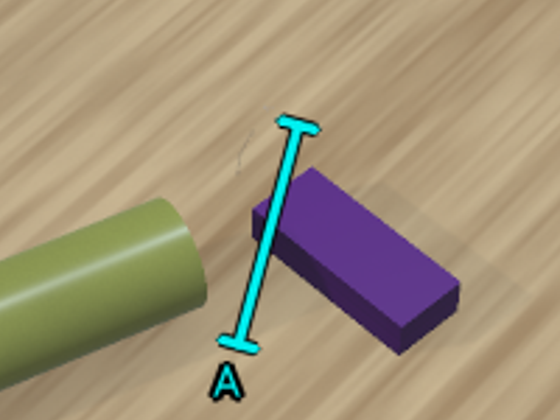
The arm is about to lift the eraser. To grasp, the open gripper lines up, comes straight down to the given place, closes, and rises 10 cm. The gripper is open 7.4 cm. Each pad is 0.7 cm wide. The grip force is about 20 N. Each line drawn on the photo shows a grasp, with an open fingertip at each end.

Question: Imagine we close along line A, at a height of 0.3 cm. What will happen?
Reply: It slips out as the fingers close.
